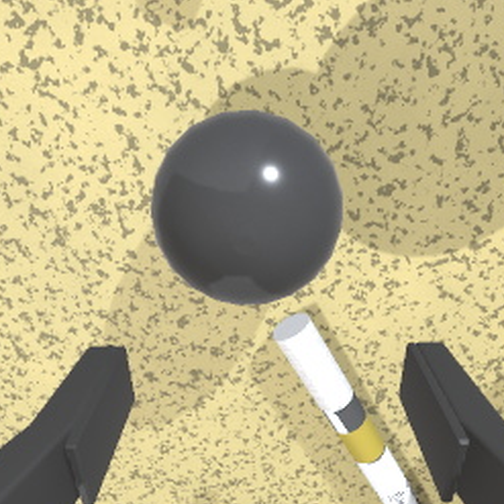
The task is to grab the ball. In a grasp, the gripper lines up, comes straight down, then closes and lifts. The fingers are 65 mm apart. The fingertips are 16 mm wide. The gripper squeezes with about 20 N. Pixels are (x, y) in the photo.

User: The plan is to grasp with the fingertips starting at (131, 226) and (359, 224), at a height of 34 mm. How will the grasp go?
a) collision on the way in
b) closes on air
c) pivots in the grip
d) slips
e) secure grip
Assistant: e
